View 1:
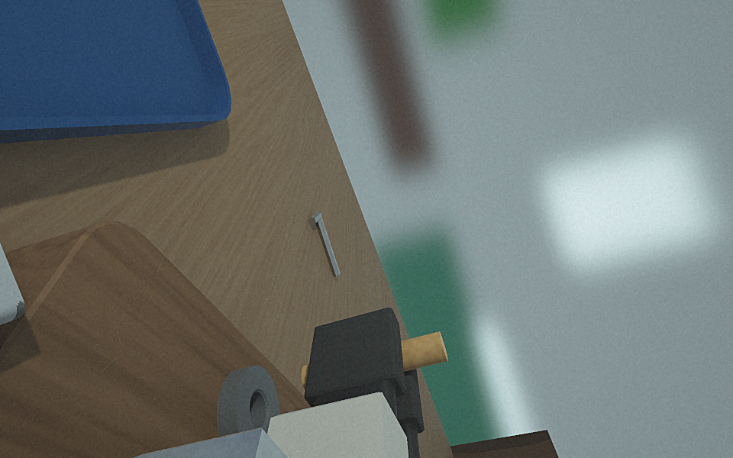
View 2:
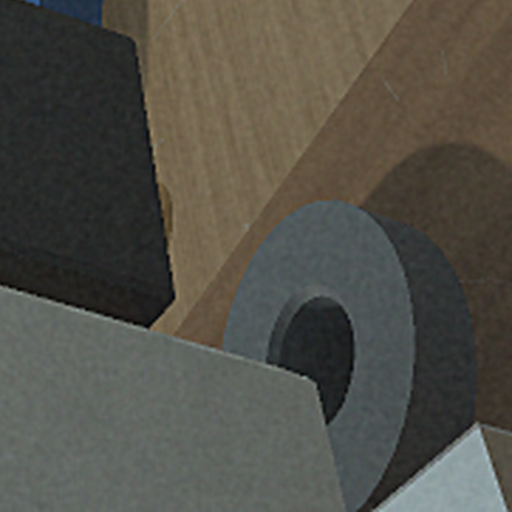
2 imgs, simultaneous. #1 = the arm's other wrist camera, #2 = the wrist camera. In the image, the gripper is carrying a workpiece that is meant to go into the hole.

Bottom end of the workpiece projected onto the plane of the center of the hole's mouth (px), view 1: (265, 388)
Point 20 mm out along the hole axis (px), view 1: (329, 395)
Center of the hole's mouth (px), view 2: (308, 358)
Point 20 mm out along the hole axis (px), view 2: (75, 281)
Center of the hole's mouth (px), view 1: (259, 409)
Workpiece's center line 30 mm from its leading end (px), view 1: (410, 354)
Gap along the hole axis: 13.0 mm
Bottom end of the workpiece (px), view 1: (307, 379)
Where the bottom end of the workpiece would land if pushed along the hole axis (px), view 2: (288, 281)
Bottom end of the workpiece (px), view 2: (146, 232)
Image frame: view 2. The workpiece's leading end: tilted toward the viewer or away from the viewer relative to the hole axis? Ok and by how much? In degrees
Toward, 2°
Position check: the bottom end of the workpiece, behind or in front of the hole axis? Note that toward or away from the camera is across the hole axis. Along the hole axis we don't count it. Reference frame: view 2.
Behind
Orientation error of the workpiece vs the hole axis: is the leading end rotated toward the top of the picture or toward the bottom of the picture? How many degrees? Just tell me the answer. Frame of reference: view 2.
Up, 2°
